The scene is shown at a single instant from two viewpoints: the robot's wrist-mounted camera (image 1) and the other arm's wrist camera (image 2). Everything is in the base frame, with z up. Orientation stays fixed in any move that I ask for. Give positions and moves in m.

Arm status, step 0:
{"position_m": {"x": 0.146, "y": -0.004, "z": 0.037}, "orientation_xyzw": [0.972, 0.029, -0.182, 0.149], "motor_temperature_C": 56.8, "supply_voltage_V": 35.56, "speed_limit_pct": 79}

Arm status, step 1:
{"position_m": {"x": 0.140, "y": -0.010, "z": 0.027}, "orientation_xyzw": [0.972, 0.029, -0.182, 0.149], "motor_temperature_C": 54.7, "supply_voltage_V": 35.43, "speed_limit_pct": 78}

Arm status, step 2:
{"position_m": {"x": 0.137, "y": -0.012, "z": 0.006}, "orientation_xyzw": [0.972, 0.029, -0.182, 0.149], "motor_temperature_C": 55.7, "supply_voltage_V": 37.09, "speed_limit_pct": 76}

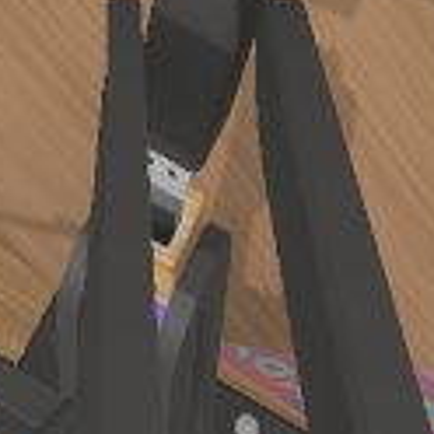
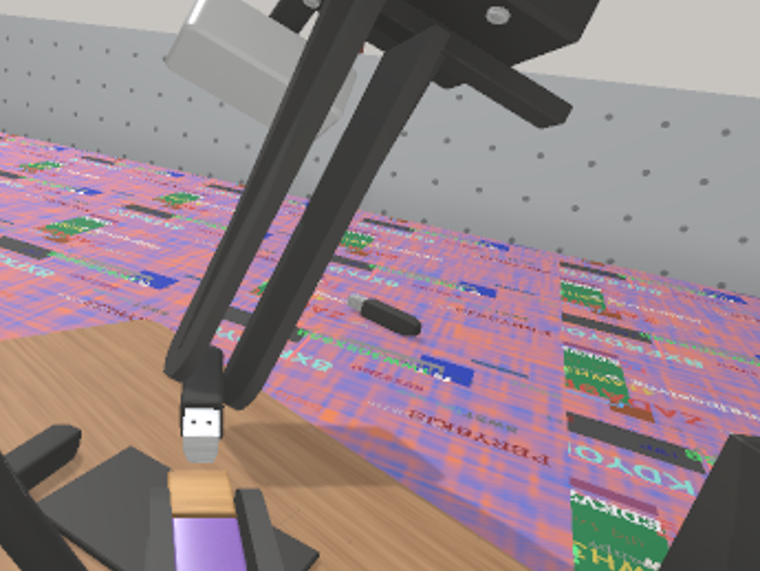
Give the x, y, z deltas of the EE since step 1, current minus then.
{"x": -0.003, "y": -0.002, "z": -0.021}
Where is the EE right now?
{"x": 0.137, "y": -0.012, "z": 0.006}
